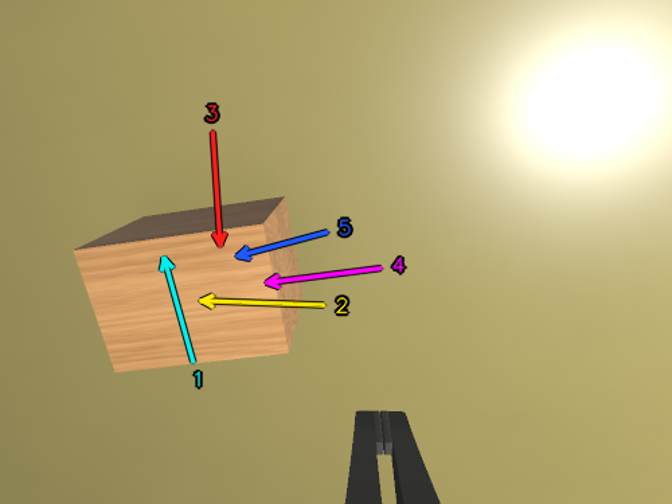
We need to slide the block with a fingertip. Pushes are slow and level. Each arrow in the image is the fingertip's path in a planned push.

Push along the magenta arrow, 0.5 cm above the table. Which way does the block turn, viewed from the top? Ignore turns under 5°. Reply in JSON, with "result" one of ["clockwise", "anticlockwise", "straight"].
{"result": "clockwise"}
